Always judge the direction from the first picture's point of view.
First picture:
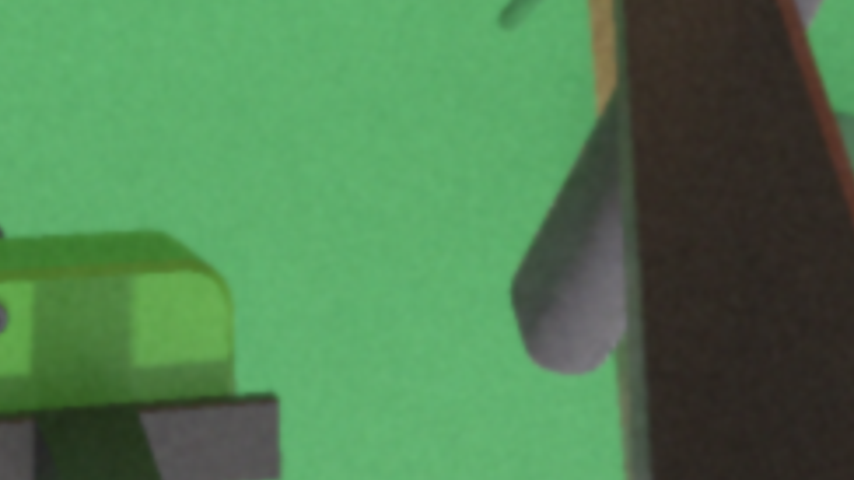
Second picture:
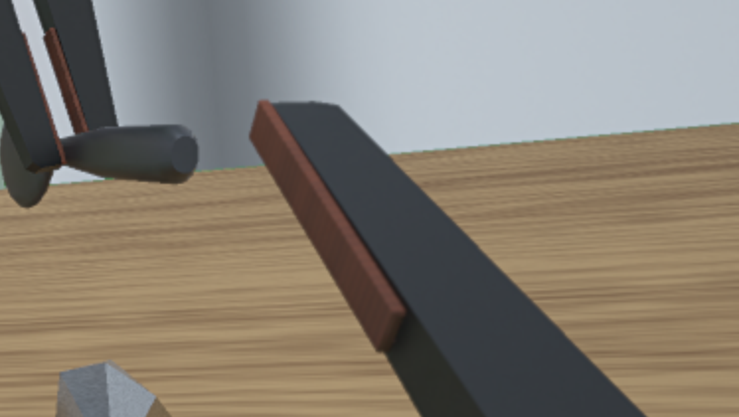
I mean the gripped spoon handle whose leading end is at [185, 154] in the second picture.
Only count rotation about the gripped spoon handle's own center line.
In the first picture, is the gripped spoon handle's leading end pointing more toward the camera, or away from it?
away
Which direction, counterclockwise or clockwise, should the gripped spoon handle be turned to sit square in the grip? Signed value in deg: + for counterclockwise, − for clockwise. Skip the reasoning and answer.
-9.9
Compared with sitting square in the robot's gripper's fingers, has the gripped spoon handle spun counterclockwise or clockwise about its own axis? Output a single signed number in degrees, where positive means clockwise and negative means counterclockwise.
-9.9
